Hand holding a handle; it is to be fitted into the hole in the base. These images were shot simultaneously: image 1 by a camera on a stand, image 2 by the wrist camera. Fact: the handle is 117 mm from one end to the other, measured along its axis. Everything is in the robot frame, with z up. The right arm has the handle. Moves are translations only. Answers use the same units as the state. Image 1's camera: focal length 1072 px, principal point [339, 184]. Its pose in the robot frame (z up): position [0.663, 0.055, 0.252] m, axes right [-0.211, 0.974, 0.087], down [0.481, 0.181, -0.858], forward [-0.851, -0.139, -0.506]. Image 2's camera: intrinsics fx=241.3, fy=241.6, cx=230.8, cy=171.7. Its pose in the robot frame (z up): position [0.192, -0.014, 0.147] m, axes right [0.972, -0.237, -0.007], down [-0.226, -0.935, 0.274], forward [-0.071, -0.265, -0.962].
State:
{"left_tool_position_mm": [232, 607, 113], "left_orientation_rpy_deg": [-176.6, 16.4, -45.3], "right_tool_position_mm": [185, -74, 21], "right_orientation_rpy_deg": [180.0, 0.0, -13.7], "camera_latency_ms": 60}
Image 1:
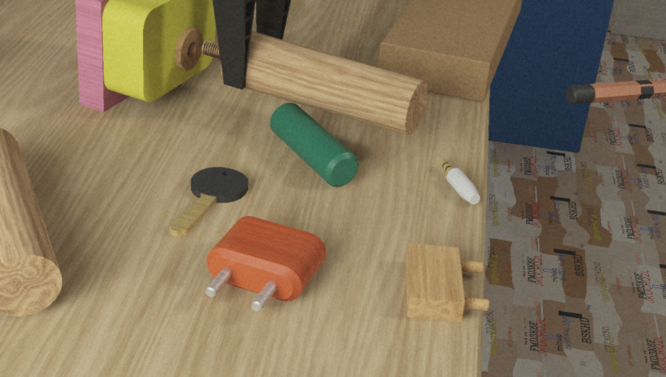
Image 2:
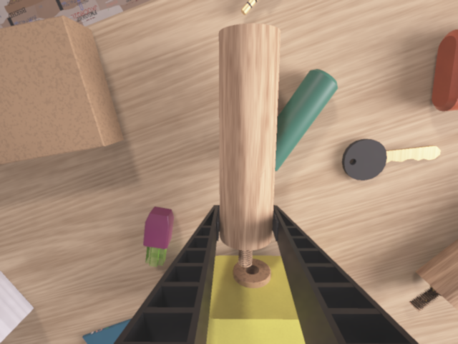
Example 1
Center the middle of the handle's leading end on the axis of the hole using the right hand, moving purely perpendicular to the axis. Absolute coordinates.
[189, -75, 19]

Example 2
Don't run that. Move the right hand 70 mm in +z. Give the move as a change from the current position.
[0, 0, 70]

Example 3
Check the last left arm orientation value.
[-176.6, 16.4, -45.3]
